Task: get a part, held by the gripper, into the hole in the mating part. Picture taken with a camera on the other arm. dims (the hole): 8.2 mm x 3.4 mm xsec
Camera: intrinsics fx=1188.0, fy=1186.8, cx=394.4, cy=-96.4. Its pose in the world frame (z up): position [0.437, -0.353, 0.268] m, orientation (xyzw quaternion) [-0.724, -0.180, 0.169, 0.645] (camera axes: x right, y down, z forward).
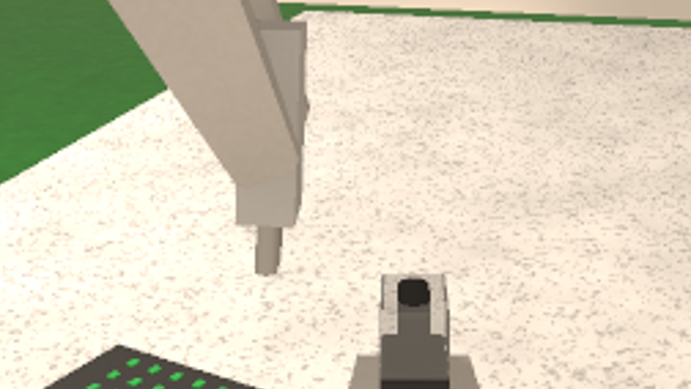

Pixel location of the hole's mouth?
(414, 291)

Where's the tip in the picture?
(268, 266)

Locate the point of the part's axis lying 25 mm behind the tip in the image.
(274, 37)

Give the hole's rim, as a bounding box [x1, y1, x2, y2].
[398, 278, 430, 306]

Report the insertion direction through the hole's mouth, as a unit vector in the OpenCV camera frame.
[0.00, 1.00, 0.04]

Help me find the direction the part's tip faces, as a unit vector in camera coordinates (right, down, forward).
[-0.03, 1.00, 0.00]

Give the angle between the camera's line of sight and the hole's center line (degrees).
69°

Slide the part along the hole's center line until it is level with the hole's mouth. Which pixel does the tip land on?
(268, 281)

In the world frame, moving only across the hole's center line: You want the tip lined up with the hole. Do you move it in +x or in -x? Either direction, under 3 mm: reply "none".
+x

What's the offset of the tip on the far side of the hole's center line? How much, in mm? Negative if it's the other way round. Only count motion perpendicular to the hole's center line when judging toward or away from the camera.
3.9

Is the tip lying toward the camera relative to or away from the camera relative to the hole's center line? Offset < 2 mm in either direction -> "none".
Away

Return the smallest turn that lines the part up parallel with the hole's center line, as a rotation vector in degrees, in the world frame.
[3, 0, 0]

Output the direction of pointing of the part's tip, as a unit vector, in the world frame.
[0.02, -0.12, -0.99]

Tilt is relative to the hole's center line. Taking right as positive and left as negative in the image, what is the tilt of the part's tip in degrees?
-2°

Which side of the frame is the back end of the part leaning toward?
Right

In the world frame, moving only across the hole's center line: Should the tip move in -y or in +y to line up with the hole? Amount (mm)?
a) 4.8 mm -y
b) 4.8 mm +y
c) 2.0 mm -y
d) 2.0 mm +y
b

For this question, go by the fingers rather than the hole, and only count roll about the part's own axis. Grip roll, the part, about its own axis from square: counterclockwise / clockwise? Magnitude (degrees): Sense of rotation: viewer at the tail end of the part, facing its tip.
0°

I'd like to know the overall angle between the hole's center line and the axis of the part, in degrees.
3°
